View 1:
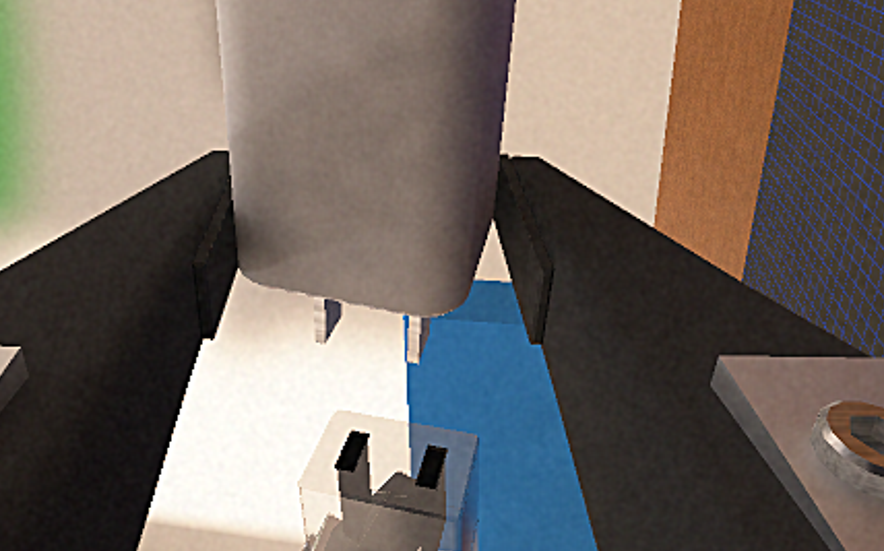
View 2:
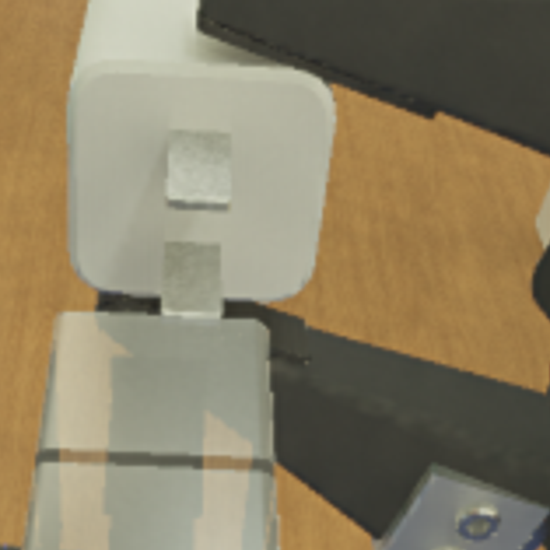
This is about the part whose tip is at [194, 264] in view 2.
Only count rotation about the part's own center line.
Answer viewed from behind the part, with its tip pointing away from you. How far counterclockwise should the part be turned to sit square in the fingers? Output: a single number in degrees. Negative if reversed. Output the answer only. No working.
16.8
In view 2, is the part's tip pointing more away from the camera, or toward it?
toward
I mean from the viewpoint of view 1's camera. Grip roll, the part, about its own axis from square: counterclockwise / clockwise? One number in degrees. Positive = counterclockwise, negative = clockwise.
-16.8
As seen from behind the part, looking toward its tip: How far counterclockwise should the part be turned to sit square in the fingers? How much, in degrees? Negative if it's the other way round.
16.8
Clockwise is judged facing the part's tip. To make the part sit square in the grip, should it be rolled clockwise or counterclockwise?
clockwise
